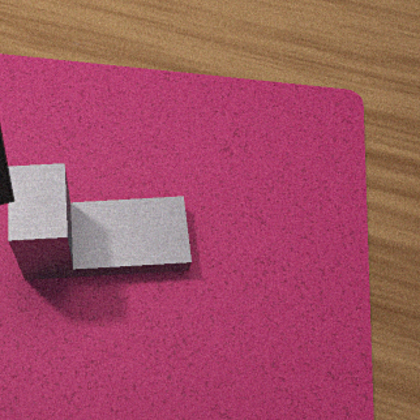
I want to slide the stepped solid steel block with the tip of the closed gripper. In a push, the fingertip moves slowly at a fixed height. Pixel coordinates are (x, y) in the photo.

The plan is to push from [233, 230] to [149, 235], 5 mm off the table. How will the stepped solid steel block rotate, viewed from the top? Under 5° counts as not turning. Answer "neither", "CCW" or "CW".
neither
